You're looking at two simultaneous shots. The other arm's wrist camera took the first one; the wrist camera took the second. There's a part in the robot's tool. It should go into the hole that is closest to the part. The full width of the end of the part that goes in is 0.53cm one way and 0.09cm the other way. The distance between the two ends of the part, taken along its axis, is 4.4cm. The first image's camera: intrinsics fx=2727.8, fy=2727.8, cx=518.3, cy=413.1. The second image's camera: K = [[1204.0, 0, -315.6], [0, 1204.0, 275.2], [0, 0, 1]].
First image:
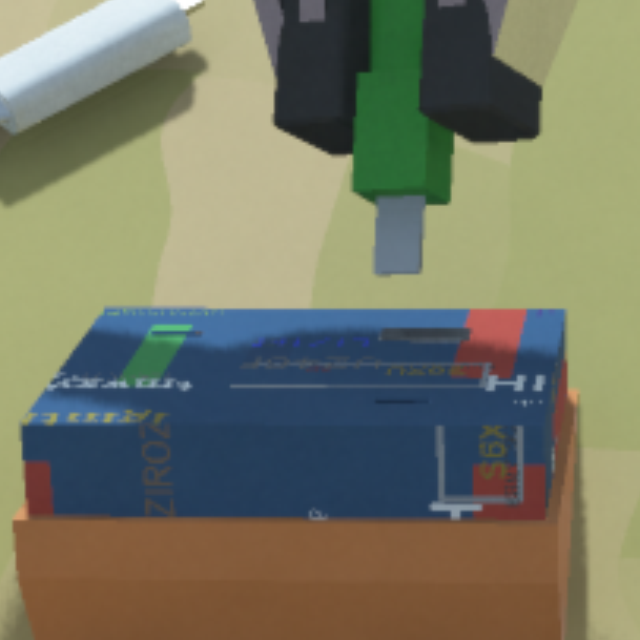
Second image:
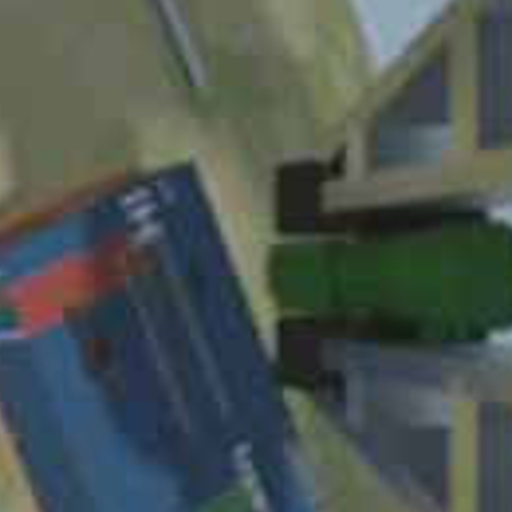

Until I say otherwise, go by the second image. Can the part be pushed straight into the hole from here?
Not yet. Swing the part's back end 5 degrees up in the image and 28 degrees farther from the camera, pivoting on its leading end. Roll it 17 degrees counterclockwise, as seen from its back end. Move the part 1 mm up in the image and 3 mm farther from the camera. Then guide it straight in.

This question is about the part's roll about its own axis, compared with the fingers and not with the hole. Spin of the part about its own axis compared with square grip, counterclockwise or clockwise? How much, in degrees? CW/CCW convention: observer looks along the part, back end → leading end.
Unclear from this view: somewhere between 11 degrees clockwise and 22 degrees counterclockwise. A closer look or another angle would help.
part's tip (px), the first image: [397, 273]
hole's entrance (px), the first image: [402, 401]
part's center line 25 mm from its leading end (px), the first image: [409, 48]
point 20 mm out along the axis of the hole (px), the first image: [396, 220]
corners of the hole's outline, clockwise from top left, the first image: [376, 398], [429, 399], [428, 403], [375, 402]
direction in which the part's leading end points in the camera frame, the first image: [-0.05, 0.99, -0.17]
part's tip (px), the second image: [267, 275]
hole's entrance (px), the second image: [199, 277]
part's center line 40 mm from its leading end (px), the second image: [466, 275]
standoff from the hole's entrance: 13 mm
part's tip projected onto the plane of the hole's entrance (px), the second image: [185, 290]
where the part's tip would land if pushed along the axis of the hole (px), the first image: [401, 390]

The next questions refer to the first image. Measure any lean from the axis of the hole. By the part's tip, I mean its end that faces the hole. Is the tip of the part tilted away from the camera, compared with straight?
No

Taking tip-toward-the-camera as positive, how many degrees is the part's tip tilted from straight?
28 degrees
